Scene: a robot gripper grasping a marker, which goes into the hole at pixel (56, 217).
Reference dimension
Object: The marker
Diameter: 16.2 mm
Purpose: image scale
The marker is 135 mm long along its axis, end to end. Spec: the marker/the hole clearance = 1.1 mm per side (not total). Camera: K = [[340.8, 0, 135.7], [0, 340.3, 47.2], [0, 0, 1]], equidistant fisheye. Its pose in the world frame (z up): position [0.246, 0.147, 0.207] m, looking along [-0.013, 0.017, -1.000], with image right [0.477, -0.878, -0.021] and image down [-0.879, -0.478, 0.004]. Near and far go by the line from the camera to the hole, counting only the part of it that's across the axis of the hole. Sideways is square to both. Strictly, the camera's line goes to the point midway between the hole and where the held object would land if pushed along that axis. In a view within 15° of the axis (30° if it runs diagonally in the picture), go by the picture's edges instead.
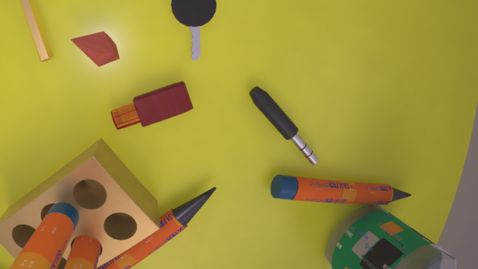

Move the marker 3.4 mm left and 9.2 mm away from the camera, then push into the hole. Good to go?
Not yet. Swing the marker's rear end 2 deg right, pivoting on its leading end. Then make that move, and push it straight in.
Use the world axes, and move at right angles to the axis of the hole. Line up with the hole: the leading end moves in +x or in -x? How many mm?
-x, 9.4 mm
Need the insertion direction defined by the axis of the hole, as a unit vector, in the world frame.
[0.00, 0.00, -1.00]
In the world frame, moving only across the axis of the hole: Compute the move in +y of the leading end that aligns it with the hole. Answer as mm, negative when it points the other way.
+3.0
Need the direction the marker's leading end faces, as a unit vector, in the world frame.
[-0.01, -0.04, -1.00]
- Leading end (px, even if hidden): (64, 214)
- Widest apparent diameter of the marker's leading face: 27 px
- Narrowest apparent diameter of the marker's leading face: 22 px
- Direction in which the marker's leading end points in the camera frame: [0.05, 0.02, 1.00]
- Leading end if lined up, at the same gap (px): (52, 224)
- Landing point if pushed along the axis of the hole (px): (67, 208)
